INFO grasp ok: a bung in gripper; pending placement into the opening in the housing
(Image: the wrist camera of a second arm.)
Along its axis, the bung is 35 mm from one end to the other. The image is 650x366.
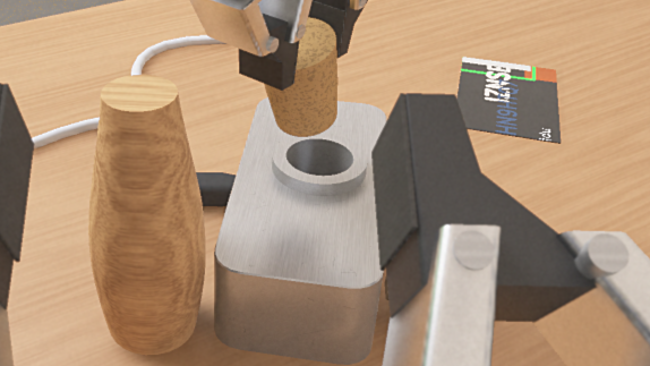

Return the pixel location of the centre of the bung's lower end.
(306, 114)
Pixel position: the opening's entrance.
(319, 156)
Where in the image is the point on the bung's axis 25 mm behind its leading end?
(298, 64)
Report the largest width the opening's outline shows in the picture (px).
68 px
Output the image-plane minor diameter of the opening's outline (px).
37 px
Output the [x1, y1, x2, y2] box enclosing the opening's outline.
[285, 138, 353, 175]
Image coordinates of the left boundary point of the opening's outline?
(286, 153)
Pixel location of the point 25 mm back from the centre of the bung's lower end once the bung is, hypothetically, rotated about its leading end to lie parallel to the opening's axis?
(310, 54)
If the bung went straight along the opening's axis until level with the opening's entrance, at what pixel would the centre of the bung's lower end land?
(301, 170)
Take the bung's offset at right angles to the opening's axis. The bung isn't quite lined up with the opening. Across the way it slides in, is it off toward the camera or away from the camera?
toward
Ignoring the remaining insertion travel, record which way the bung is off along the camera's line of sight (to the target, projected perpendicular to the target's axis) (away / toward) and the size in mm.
Toward, 10.6 mm
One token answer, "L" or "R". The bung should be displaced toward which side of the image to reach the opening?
R
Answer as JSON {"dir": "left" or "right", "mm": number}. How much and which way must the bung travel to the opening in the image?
{"dir": "right", "mm": 6.6}
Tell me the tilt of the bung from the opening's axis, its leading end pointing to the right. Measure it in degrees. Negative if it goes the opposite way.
8.9
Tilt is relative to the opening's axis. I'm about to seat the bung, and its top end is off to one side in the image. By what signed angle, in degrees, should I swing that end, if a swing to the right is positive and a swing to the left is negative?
8.9°
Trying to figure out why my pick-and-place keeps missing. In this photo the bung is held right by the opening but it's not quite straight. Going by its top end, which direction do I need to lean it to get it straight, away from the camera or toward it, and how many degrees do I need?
Away from the camera, 14.9°
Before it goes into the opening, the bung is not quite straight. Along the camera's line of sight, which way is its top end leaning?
Toward the camera
